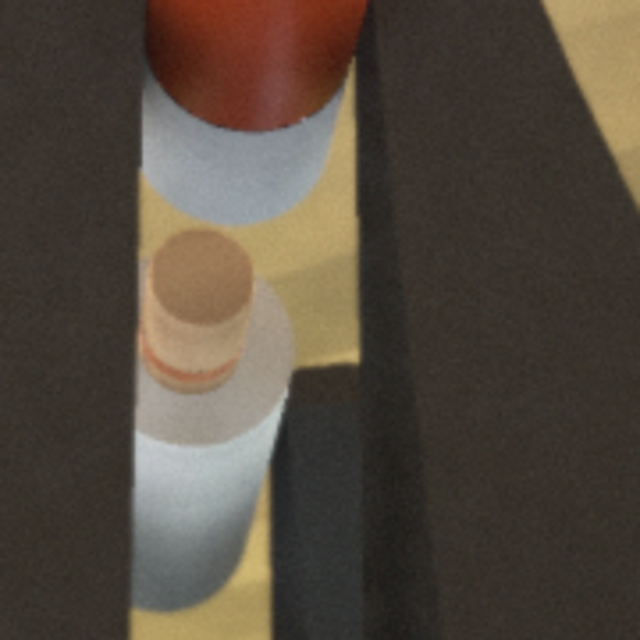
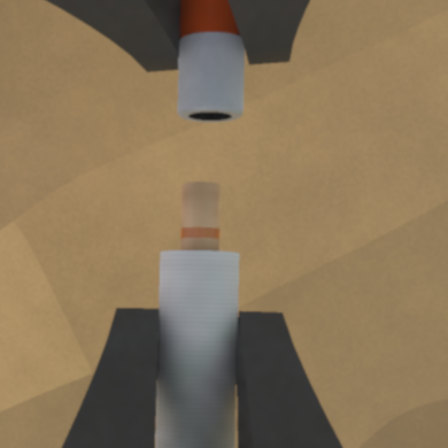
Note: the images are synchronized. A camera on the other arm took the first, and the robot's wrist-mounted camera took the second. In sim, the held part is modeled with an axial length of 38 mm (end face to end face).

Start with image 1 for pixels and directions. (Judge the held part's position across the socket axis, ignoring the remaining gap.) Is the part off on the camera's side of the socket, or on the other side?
the camera's side
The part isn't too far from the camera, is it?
No, it isn't.
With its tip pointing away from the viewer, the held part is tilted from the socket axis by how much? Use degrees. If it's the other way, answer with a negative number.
0.1
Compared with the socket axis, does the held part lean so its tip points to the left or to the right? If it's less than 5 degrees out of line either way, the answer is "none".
none
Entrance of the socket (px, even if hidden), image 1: (229, 137)
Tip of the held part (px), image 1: (201, 276)
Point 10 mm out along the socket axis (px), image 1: (213, 225)
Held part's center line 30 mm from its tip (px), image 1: (166, 481)
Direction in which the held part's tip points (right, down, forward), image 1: [0.00, -0.51, -0.86]
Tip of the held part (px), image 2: (201, 184)
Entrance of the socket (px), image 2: (210, 116)
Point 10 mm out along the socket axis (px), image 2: (208, 191)
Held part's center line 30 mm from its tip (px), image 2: (195, 413)
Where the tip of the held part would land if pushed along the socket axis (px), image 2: (203, 112)
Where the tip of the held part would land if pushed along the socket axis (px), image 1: (216, 195)
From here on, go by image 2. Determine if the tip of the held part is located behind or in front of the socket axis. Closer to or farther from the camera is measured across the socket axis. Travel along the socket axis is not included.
In front
